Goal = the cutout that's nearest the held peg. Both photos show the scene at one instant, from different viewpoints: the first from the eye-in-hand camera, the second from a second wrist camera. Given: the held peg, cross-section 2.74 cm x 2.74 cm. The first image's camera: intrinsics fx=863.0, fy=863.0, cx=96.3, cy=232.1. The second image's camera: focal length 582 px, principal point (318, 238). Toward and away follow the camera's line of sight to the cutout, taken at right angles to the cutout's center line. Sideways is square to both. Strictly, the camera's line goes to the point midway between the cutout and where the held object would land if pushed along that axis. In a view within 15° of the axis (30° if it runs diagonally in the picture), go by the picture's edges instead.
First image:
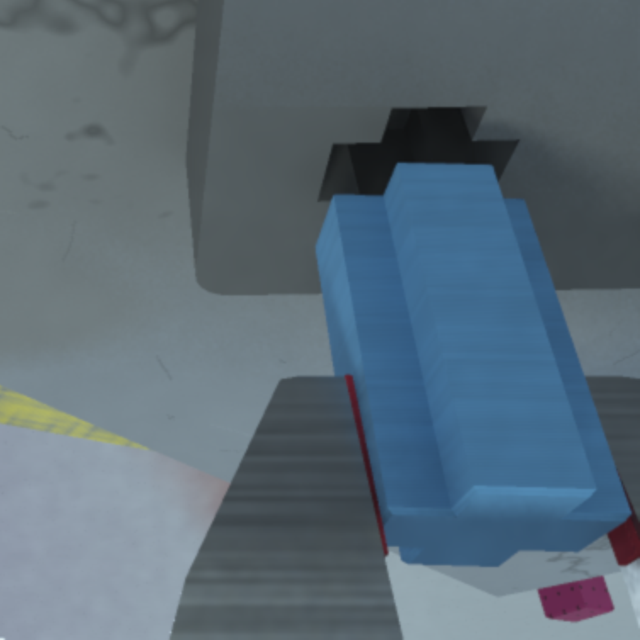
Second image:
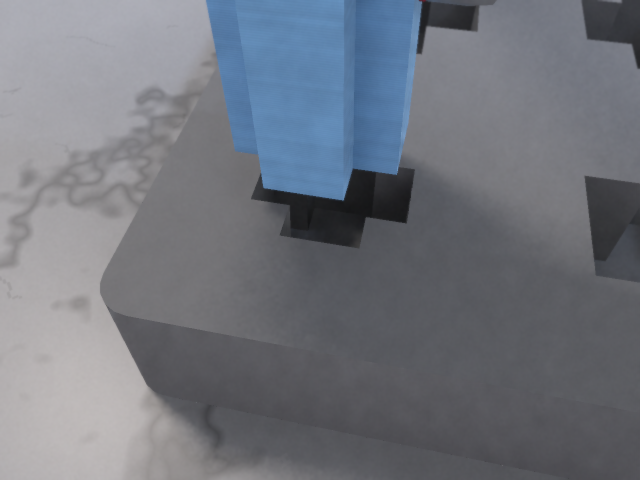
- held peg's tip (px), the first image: (414, 220)
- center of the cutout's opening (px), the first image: (414, 171)
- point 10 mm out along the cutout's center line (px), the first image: (429, 221)
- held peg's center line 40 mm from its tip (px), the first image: (476, 477)
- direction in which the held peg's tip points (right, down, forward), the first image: [0.03, -0.80, 0.60]
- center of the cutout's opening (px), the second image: (334, 183)
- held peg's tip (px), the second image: (323, 139)
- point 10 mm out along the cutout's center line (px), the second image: (335, 142)
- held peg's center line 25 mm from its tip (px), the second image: (318, 3)
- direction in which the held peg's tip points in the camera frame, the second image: [0.03, 0.63, 0.78]
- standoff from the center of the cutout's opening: 10.0 mm
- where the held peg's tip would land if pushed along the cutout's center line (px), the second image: (322, 181)
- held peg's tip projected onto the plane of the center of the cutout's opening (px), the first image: (400, 171)
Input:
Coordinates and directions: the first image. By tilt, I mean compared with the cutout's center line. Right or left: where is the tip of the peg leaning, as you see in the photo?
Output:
right
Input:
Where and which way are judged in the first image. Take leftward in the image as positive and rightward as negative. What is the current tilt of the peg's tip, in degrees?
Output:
-2°
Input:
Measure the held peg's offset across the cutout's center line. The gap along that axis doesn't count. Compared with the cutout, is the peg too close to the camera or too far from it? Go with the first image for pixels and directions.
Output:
Too close
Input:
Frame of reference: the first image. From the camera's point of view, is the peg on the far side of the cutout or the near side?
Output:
The near side
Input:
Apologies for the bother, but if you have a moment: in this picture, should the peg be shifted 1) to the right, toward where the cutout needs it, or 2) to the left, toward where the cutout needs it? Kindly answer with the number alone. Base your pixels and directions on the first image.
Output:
1
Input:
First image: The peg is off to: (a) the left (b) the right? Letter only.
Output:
a
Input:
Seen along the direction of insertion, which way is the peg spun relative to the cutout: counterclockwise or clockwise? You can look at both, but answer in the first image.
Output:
It's spun clockwise.
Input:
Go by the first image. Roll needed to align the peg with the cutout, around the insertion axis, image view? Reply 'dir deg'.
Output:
ccw 2
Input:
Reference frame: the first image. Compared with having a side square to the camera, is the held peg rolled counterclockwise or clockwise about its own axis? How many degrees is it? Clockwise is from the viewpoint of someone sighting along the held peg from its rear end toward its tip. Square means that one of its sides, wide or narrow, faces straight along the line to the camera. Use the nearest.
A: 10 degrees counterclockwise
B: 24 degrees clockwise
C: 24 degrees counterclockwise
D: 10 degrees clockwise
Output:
B
